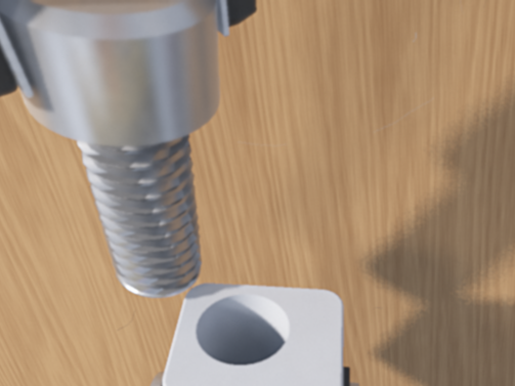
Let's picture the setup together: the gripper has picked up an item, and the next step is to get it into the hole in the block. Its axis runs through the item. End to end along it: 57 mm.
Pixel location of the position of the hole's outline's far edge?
(234, 295)

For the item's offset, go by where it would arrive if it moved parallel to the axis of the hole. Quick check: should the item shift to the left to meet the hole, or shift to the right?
It should shift to the right.

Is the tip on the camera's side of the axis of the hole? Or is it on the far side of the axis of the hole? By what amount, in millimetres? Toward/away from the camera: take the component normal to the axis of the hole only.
Far side, 20 mm

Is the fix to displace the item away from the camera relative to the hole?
No

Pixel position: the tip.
(159, 269)

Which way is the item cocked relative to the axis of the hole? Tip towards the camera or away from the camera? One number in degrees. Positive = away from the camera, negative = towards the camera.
2.7

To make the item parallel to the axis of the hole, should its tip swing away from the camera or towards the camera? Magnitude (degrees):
Towards, 2.7°

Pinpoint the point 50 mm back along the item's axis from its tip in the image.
(114, 30)

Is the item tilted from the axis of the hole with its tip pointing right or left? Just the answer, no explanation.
Left

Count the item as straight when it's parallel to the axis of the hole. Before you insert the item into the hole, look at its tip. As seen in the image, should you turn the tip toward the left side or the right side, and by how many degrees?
The right side, 4.0 degrees

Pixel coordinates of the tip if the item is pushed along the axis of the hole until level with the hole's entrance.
(162, 278)

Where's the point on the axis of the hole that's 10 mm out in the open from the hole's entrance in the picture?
(239, 296)

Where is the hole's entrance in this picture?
(242, 328)
